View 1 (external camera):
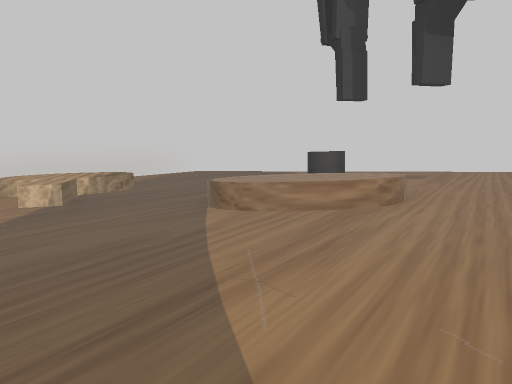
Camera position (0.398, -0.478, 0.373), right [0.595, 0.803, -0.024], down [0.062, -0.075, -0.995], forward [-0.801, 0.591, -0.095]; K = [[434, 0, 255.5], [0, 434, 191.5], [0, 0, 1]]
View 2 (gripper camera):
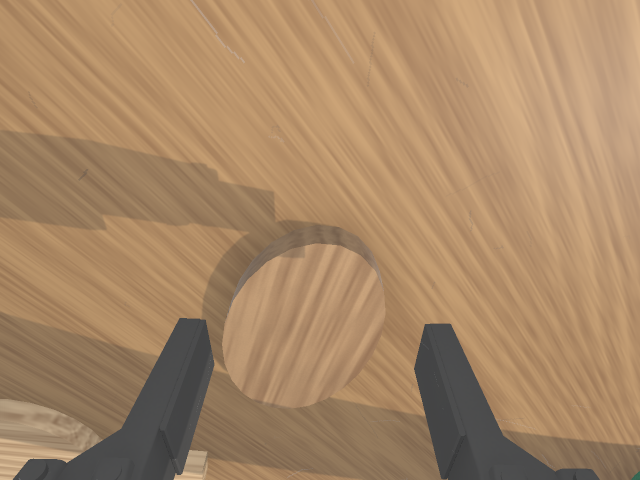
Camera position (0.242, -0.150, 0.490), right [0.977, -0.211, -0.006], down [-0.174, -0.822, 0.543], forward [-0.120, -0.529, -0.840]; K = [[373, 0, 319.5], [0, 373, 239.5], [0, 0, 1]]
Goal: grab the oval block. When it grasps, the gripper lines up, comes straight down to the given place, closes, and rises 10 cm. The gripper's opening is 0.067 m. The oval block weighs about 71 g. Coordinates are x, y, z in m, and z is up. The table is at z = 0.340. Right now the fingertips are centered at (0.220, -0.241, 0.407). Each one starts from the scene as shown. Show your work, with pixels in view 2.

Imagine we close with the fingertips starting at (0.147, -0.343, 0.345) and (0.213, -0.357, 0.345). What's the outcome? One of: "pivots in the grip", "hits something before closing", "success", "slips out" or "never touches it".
Open fingertips: (239, 392) and (345, 393)
Their height above the table: 0.005 m
Way in: clear.
The fingers overlap it by 0.011 m from their tips.
They meet a corner or a slope.
That's too steep for friction to hold.
Answer: slips out

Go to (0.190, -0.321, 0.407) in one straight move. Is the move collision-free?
Path of the gripper's tip: (314, 344) to (287, 475)
Height above the table: 0.067 m to 0.067 m
Nothing is in the way.
Answer: Yes.
